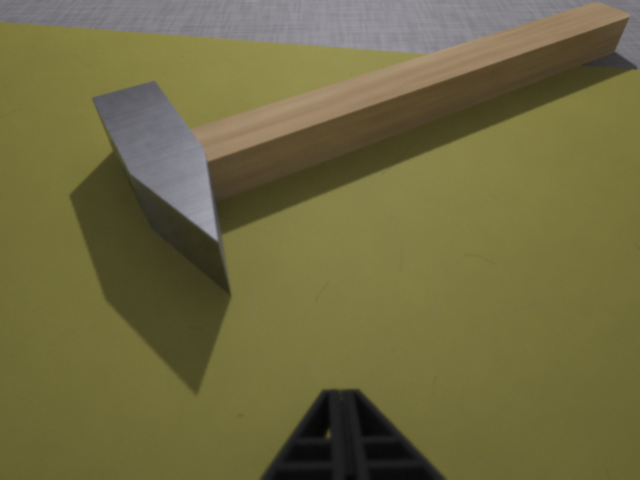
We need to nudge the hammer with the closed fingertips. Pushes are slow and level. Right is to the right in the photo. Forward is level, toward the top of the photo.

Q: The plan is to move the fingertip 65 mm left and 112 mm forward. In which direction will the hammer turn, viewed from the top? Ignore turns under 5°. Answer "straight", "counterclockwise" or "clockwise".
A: clockwise

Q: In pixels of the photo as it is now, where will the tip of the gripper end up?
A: (170, 140)

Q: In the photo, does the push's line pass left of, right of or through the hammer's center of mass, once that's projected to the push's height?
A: Left of it
